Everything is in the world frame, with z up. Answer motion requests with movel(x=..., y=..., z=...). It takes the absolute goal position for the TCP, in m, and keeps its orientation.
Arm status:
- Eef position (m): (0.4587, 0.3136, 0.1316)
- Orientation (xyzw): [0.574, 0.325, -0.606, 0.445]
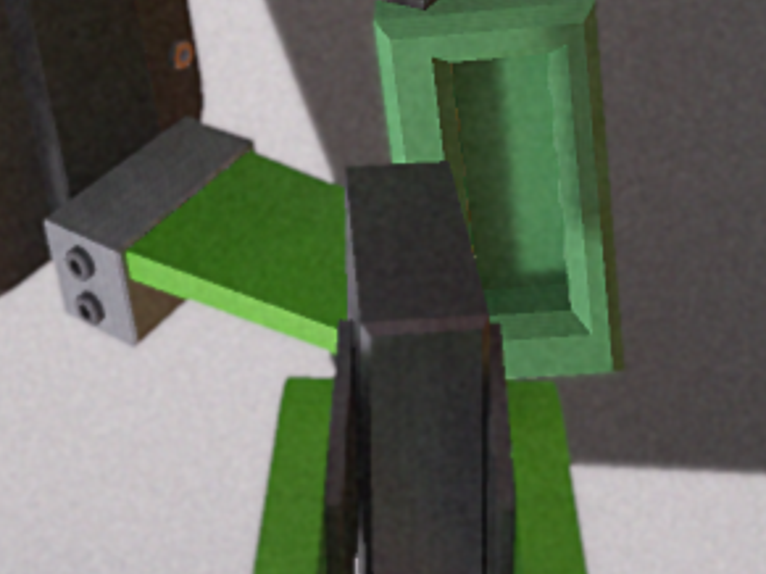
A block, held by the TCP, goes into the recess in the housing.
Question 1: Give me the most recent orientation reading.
[0.574, 0.325, -0.606, 0.445]
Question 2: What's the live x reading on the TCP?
0.4587 m
